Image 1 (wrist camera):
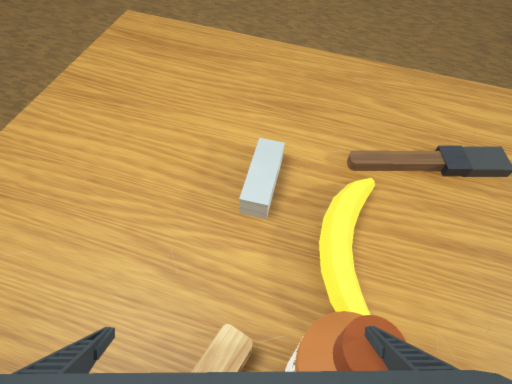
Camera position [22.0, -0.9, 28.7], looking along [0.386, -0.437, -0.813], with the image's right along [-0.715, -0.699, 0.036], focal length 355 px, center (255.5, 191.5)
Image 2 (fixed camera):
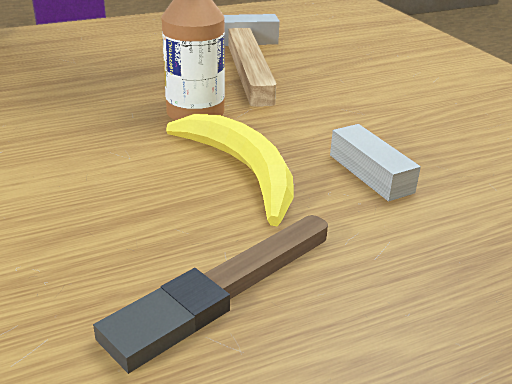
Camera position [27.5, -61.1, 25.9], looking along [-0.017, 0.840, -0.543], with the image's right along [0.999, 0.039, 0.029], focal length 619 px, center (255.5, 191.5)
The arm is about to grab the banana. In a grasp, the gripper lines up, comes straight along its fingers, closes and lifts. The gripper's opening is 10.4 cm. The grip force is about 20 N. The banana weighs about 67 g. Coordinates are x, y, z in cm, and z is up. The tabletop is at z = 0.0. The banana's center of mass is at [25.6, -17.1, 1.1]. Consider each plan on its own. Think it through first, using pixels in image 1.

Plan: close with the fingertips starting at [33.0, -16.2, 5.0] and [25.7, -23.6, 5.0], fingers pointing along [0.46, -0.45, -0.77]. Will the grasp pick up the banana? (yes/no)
Open fingertips: [279, 176] and [399, 178]
Their height above the table: 5.0 cm
Way in: clear.
Between the pads: nothing. They close 3.7 cm to the side of it.
Answer: no

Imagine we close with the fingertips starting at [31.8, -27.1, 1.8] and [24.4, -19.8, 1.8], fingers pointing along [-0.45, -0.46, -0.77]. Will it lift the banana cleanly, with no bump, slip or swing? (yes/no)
Open fingertips: [354, 145] and [376, 232]
Their height above the table: 1.8 cm
Way in: clear.
The fingers overlap it by 0.4 cm from their tips.
They meet a corner or a slope.
That's too steep for friction to hold.
Answer: no
